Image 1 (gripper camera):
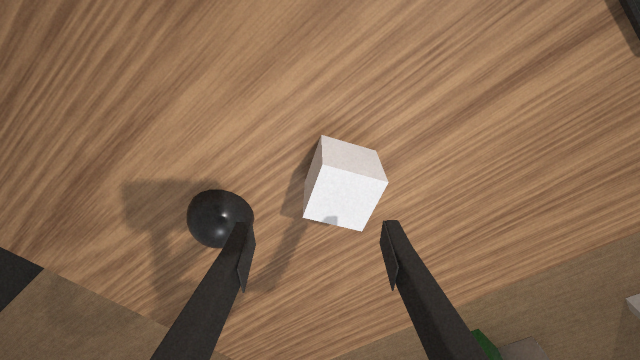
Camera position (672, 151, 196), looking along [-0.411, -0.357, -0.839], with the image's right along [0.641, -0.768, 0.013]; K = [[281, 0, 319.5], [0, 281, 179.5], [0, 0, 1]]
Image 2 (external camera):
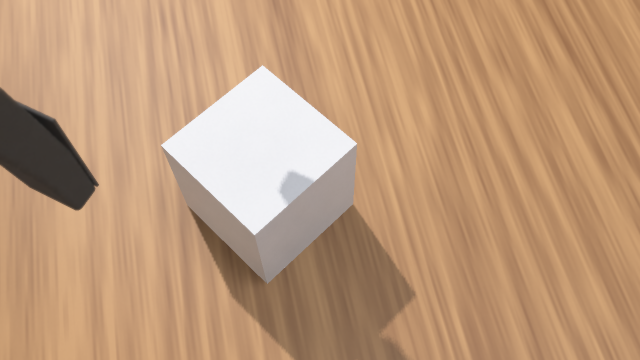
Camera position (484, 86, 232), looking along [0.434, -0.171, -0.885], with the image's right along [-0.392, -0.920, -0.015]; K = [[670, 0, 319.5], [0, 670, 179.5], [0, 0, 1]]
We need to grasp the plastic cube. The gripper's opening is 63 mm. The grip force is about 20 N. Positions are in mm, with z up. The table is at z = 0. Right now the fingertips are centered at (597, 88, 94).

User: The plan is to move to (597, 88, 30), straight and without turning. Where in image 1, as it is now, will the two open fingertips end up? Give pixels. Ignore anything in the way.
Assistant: (271, 168) and (362, 167)

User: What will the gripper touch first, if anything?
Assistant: The plastic cube

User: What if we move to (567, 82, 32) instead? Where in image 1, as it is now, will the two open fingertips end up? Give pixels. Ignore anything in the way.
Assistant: (254, 201) and (340, 200)

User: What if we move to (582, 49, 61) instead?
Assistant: (300, 238) and (395, 237)
